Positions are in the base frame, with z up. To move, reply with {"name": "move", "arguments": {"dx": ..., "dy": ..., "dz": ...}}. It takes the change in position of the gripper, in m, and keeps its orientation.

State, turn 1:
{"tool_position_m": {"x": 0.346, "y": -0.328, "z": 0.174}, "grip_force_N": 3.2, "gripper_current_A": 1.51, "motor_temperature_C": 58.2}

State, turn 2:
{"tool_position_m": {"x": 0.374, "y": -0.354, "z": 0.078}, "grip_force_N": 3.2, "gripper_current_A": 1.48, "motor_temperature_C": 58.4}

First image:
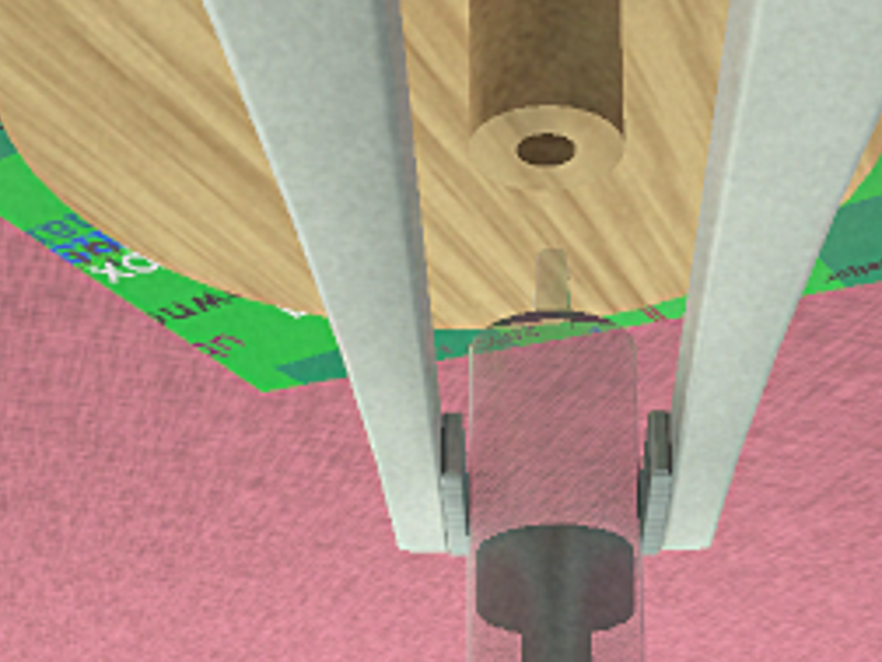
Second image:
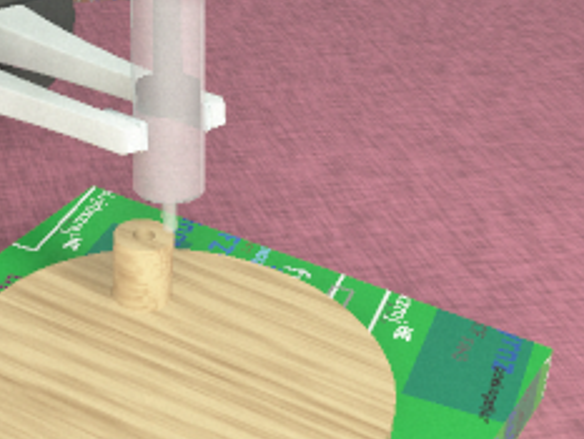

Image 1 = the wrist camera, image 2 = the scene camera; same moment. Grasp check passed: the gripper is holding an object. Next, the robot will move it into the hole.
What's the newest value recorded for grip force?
3.2 N
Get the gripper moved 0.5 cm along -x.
{"name": "move", "arguments": {"dx": -0.005, "dy": 0.000, "dz": 0.000}}
